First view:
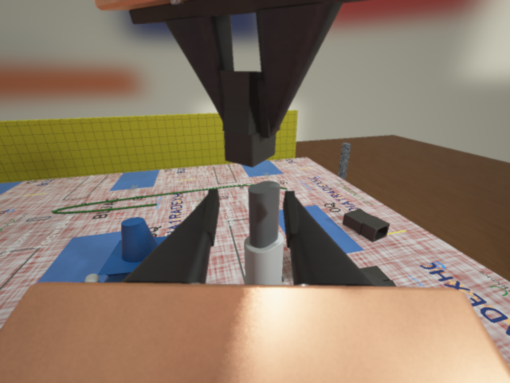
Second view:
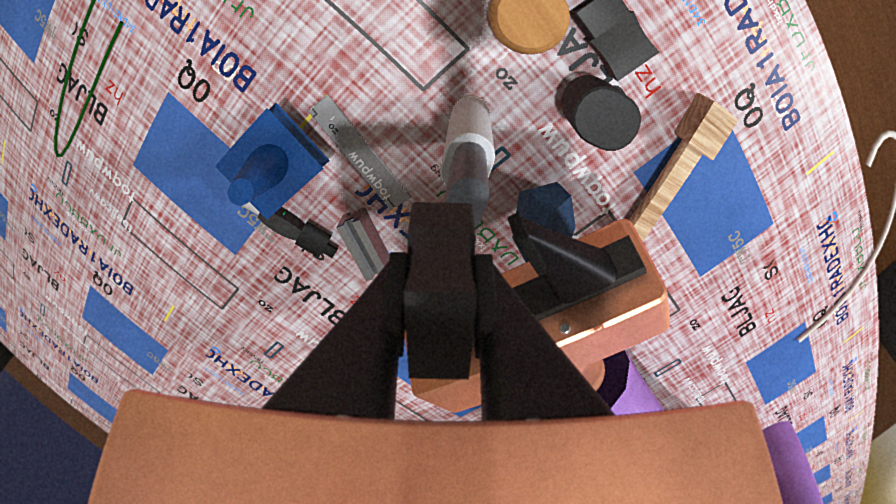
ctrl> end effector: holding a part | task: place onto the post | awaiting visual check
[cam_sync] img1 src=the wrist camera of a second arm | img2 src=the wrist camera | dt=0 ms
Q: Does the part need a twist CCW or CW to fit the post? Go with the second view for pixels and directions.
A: It needs a 15° twist CW.

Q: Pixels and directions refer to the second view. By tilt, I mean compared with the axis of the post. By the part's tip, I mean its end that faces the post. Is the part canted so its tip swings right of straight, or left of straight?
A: Left

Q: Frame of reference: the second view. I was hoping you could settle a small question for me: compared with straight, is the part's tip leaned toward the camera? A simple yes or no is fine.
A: Yes

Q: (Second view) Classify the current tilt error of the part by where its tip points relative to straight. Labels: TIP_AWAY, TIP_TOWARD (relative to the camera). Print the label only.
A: TIP_TOWARD

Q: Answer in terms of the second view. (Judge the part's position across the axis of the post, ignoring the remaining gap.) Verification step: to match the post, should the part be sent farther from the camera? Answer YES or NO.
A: NO

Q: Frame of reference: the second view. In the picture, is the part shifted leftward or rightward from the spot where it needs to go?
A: It's shifted leftward.

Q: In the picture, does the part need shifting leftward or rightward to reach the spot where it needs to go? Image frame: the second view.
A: It needs shifting rightward.

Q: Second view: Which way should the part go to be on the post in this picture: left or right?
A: right
